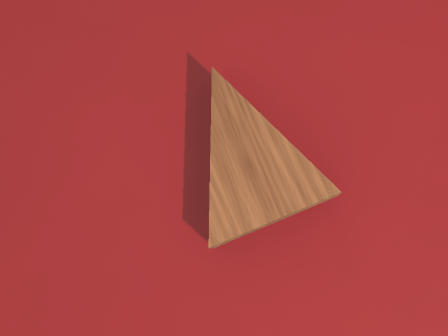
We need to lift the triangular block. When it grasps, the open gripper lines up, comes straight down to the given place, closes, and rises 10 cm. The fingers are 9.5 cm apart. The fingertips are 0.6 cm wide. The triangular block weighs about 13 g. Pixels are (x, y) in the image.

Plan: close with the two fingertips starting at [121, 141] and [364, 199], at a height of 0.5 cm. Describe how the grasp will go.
It's held firmly, and lifts cleanly.
